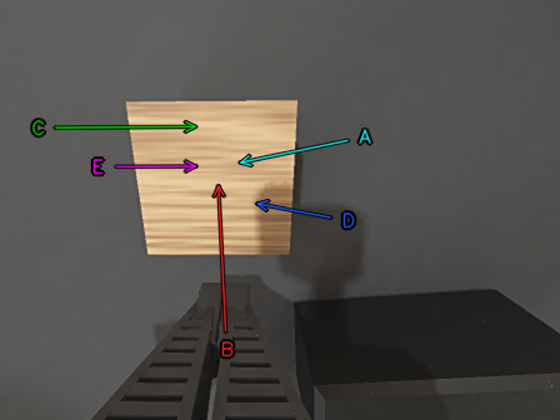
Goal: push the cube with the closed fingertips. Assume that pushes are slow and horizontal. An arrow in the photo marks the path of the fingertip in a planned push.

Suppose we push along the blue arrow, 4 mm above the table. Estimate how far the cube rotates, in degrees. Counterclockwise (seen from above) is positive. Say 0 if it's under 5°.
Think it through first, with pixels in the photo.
The push goes from [330, 217] to [257, 203].
In the photo, it goes mostly left.
The center of mass is at [222, 170]. Projected to the push's height, it's at [226, 163].
The push's line passes below the center of mass.
Pushing left, below the center of mass, turns it clockwise.
Answer: -25
